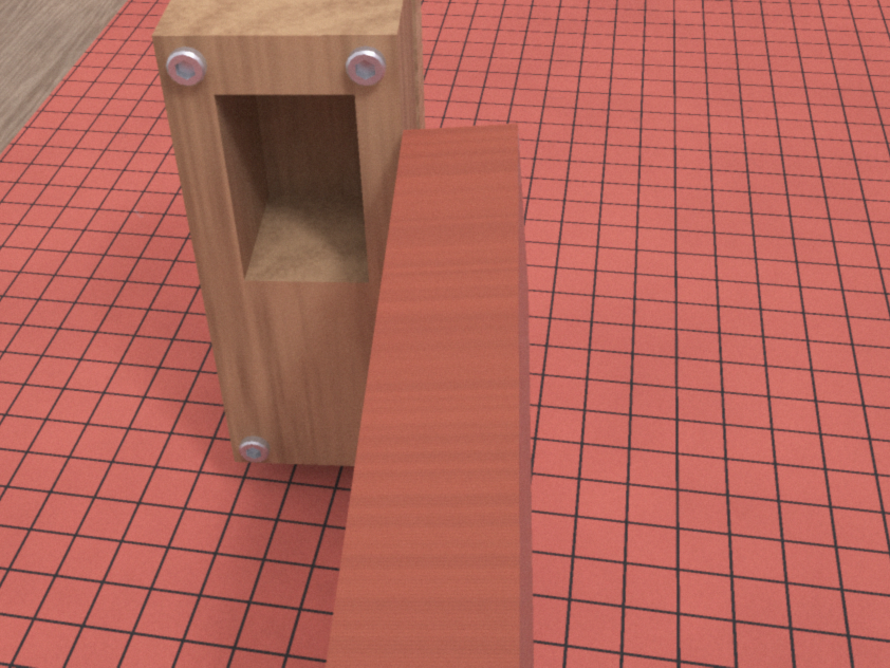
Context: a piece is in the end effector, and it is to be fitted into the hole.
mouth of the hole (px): (295, 193)
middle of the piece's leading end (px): (468, 213)
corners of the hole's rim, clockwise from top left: (214, 94), (354, 94), (369, 282), (244, 280)
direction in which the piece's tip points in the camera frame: [0.09, -0.62, 0.78]
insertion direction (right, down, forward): [0.09, -0.62, 0.78]
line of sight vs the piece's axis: 36°
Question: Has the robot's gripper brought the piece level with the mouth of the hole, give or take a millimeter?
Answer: yes
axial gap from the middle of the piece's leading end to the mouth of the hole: 0.1 mm
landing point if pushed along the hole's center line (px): (468, 212)
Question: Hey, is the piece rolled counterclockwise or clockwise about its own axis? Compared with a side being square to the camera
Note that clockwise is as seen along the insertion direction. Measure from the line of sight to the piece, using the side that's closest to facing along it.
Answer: counterclockwise
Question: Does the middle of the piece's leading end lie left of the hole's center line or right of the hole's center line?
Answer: right
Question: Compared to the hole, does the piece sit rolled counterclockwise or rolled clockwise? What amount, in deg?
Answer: 4° counterclockwise
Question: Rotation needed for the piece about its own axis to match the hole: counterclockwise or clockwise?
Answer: clockwise
